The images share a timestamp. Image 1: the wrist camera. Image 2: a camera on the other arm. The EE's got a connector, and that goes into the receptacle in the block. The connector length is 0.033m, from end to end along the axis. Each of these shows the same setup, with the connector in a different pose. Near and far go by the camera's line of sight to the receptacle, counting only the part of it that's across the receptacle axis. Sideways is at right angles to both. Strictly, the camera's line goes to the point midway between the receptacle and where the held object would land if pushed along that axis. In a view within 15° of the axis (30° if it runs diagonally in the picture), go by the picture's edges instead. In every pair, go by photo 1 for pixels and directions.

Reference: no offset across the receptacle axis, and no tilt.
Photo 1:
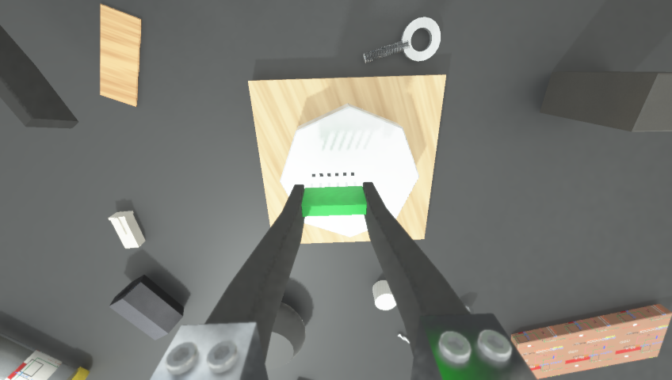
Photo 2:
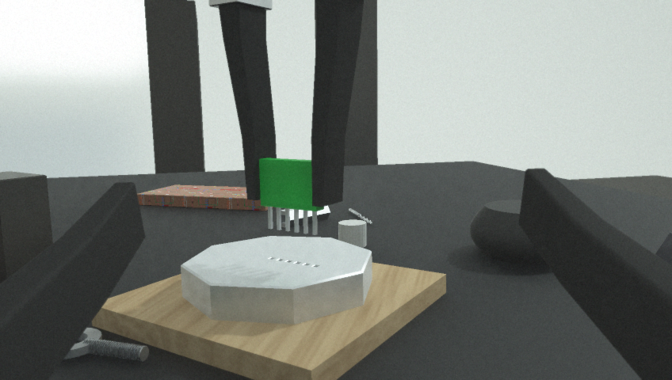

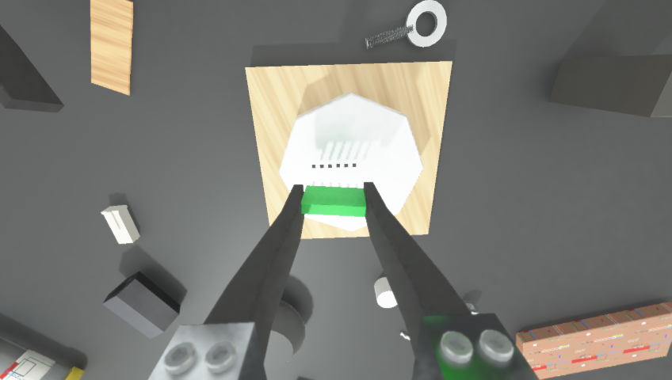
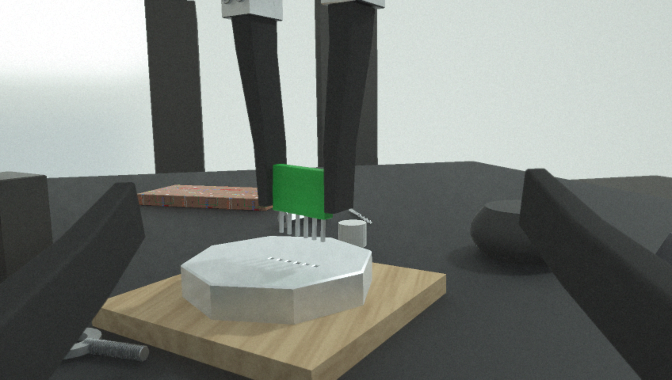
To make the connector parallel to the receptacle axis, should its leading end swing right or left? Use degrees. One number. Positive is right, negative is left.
-3

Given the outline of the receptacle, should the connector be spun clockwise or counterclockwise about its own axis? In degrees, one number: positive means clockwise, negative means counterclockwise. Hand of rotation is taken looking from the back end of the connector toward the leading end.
-4

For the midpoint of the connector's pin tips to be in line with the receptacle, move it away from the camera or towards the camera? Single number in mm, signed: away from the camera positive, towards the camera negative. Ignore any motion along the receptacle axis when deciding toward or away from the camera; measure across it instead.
-7.5

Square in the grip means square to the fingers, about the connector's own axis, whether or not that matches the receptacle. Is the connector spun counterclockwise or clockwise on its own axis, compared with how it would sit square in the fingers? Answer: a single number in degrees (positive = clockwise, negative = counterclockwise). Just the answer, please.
4

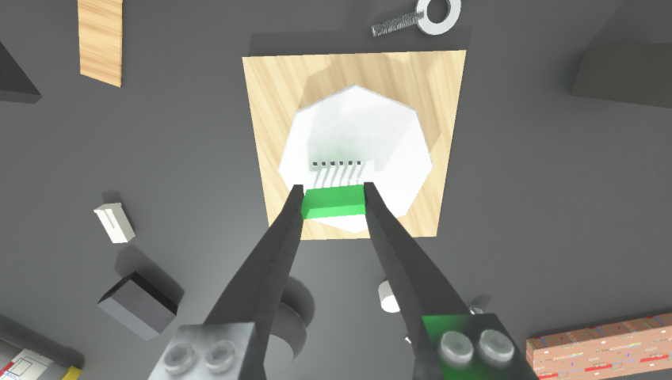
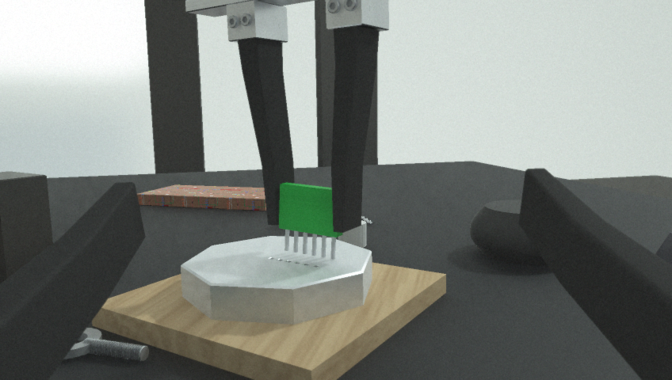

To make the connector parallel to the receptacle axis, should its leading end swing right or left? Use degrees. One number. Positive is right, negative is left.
-3

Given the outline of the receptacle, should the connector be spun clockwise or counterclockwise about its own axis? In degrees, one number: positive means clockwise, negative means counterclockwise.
6

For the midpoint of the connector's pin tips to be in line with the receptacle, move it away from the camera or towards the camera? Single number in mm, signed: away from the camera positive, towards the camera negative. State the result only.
-11.7

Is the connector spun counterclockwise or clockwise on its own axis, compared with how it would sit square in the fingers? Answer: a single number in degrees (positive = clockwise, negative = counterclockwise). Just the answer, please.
-6

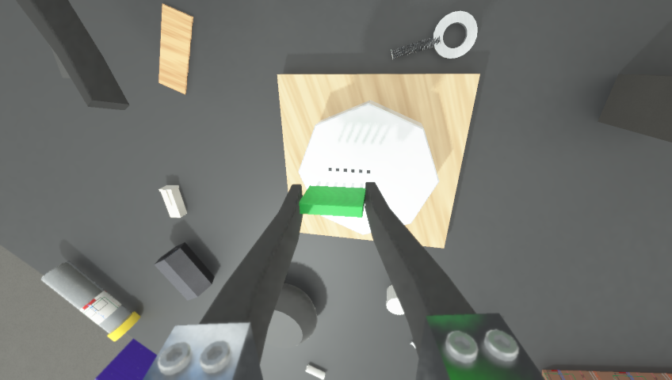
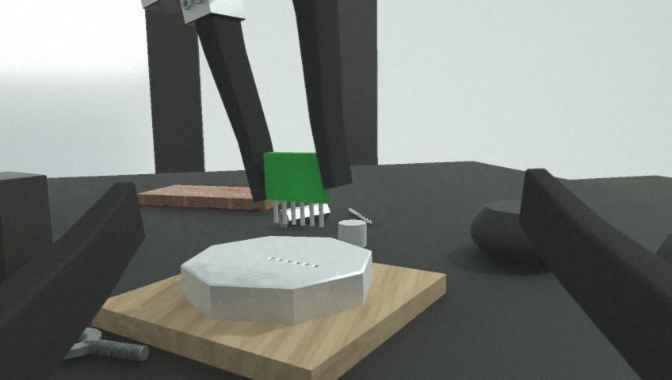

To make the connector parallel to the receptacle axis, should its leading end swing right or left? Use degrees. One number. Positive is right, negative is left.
1

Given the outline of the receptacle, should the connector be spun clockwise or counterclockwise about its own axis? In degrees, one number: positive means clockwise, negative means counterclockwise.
1

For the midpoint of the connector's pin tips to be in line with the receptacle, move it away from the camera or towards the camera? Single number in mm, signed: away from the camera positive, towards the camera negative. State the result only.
-2.3

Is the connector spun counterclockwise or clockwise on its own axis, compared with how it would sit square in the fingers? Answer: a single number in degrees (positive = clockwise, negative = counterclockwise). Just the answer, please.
0

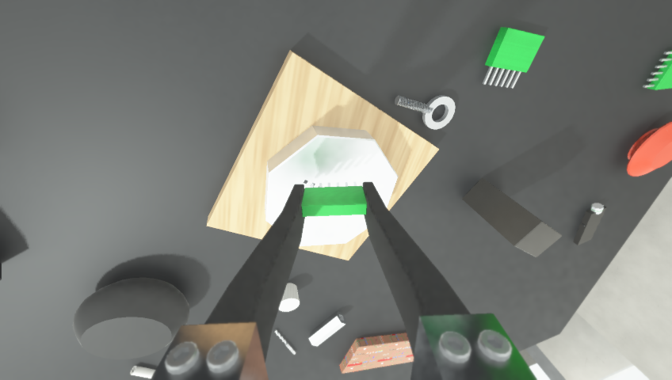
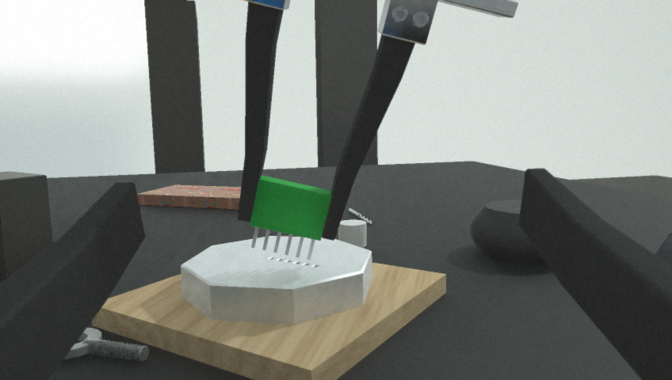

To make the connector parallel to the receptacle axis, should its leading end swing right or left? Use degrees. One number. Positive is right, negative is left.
-10

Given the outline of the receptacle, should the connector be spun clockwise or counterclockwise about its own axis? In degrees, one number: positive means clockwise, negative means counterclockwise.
34

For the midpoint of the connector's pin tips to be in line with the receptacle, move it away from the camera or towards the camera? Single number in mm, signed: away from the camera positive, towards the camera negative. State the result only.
5.3

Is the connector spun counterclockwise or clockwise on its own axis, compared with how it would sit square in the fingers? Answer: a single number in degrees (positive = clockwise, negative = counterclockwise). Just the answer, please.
0
